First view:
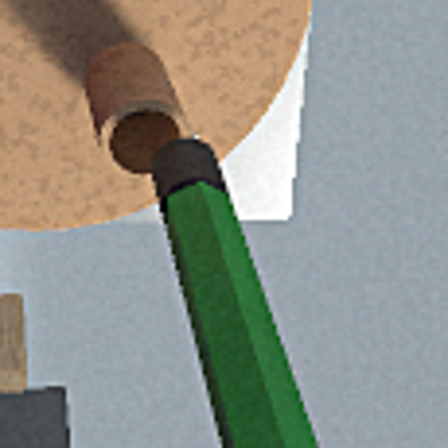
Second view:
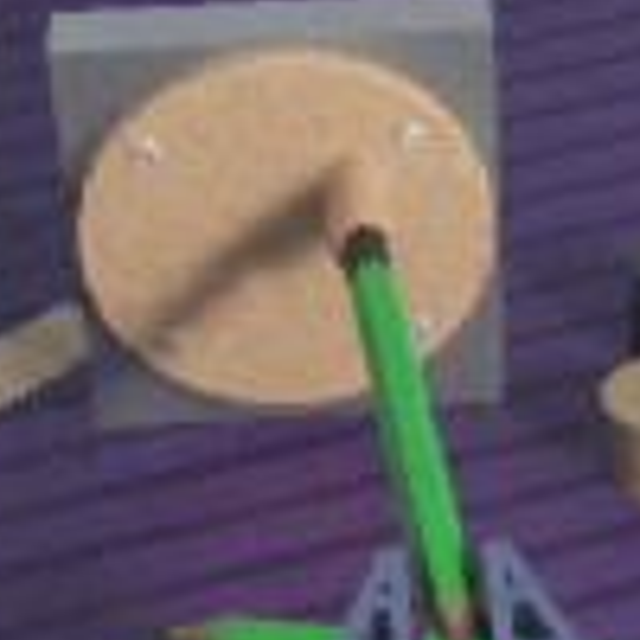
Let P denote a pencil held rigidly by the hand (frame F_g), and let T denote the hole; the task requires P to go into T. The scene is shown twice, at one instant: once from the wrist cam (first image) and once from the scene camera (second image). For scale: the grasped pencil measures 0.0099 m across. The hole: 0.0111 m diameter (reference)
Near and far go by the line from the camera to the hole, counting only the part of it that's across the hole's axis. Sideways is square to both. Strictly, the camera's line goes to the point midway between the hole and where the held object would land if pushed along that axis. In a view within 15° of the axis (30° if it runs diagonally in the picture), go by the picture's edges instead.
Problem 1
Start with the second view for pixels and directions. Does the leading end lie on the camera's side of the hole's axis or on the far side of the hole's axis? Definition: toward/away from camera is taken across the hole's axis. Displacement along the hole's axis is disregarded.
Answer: camera's side
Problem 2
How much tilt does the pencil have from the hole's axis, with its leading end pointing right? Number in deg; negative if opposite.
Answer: -6
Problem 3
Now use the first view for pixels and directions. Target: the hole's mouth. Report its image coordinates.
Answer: [145, 142]
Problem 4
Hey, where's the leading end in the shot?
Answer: [182, 162]
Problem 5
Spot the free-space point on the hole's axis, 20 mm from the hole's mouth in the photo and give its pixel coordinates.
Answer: [165, 203]
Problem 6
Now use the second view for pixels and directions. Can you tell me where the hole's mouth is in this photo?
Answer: [361, 247]
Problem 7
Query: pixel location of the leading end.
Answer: [363, 247]
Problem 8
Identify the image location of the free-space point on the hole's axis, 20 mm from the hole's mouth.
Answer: [365, 302]
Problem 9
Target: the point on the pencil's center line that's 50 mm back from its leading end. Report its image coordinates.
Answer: [398, 391]
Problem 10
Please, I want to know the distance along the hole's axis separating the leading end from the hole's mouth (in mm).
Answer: 7 mm
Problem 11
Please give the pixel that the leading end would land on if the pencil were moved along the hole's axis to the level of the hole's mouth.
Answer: [361, 228]
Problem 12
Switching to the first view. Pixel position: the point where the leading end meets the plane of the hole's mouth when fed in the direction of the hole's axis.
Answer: [175, 143]
